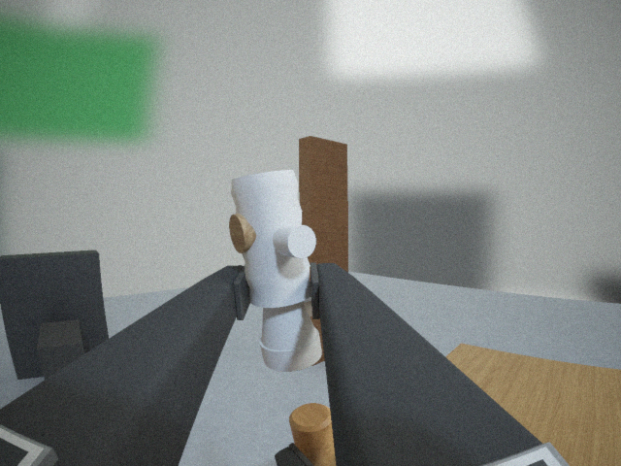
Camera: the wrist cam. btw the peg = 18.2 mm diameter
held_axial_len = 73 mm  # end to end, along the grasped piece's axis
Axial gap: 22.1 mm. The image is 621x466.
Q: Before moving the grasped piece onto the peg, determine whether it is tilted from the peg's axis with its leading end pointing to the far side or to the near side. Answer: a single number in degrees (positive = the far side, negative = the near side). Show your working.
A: Leading end at (292, 356)
50 mm back along its center line: (271, 237)
If it were straight, that would be at (273, 237)
The difference has a component of 0.8 px to the far side
At about 0.46 px/mm, that's 0.8 / 0.46 = 1.7 mm
Its rear end leans asin(1.7 / 50) = 2° that way, so its leading end points to the near side
Final answer: -2
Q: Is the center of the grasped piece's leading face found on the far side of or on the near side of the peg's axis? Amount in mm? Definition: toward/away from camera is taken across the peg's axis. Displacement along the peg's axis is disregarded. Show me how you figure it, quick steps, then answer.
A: Leading end at (292, 356), peg at (310, 414)
Gap along the axis ≈ 22.1 mm
Pushed straight on, it lands at (300, 397)
Its miss has a component of 18.5 px to the far side
Scale that way ≈ 1.45 px/mm
Offset = 18.5 / 1.45 = 12.8 mm
Final answer: far side, 12.8 mm
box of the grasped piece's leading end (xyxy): [264, 342, 321, 372]
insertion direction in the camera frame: [0.13, 0.98, 0.17]
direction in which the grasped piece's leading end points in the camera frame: [0.14, 0.98, 0.14]
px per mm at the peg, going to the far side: 1.6
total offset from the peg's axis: 13.0 mm
